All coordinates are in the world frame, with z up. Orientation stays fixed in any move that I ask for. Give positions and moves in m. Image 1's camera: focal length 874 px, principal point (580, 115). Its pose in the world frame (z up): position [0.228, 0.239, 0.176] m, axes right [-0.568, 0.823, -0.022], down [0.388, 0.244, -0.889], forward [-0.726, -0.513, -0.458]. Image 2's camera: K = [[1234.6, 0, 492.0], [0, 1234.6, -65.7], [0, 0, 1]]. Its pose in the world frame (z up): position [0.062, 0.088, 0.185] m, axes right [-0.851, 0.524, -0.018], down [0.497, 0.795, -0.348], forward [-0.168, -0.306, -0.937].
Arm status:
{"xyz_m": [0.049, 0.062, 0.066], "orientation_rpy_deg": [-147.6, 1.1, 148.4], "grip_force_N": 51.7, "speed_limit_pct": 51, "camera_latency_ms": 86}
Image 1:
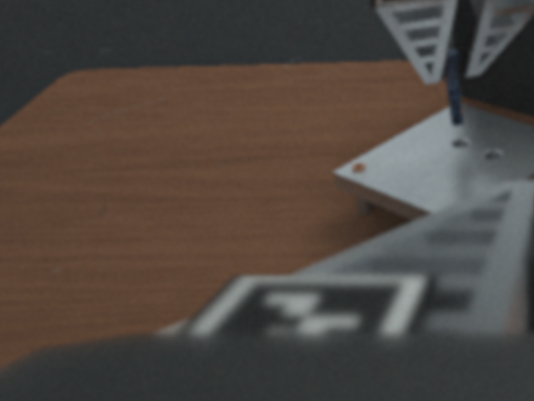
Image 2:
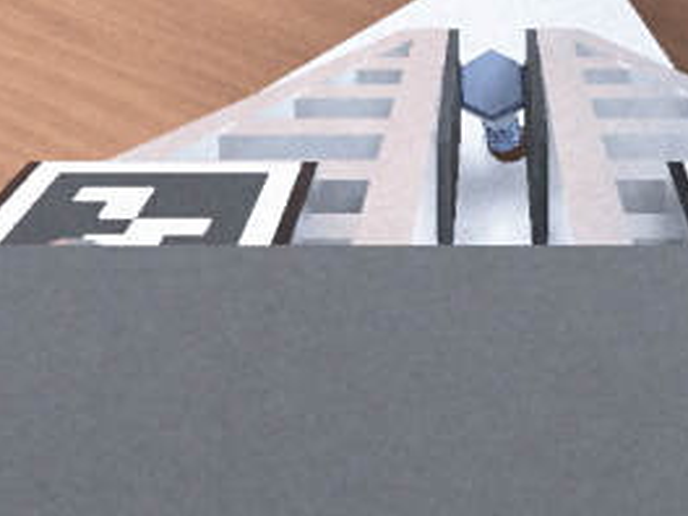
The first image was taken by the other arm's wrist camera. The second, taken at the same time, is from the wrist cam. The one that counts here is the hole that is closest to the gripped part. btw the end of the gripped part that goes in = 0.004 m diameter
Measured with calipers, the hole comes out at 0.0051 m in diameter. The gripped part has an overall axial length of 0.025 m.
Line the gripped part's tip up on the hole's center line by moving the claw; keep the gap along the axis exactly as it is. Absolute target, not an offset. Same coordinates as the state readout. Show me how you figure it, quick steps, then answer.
Now at [0.049, 0.062, 0.066]
Move by [-0.001, 0.000, 0.000]
x: 0.049 - 0.001 = 0.048
y: 0.062 + 0.000 = 0.062
z: 0.066 + 0.000 = 0.066
Answer: [0.048, 0.062, 0.066]
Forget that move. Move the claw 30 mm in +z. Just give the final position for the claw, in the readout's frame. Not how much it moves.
[0.049, 0.062, 0.096]
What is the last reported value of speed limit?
51%
